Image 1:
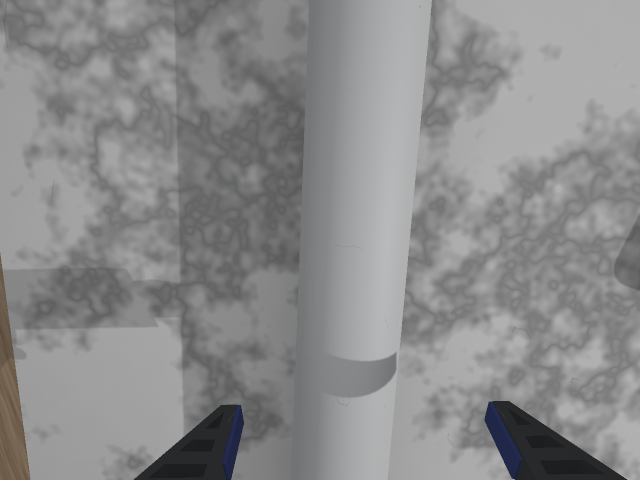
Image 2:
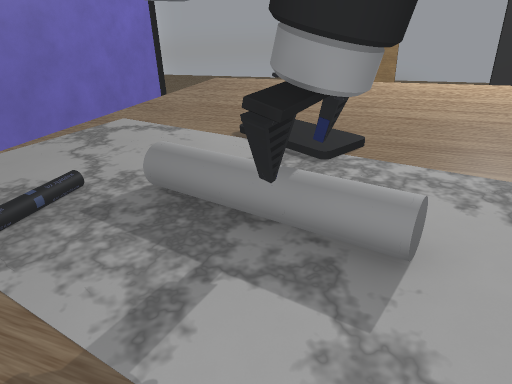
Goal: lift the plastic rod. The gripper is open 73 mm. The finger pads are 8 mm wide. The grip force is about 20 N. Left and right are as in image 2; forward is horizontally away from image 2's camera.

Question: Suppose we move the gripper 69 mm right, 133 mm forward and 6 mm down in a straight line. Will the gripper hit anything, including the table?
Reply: No.
